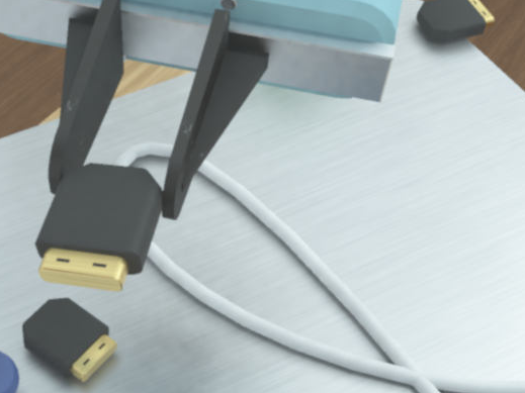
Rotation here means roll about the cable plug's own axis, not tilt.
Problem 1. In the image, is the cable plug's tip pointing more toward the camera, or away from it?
Toward
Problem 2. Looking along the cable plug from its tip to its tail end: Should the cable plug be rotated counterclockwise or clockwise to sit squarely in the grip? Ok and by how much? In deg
Clockwise, 8°
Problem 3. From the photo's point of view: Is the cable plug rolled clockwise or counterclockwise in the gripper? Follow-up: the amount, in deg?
Counterclockwise, 8°
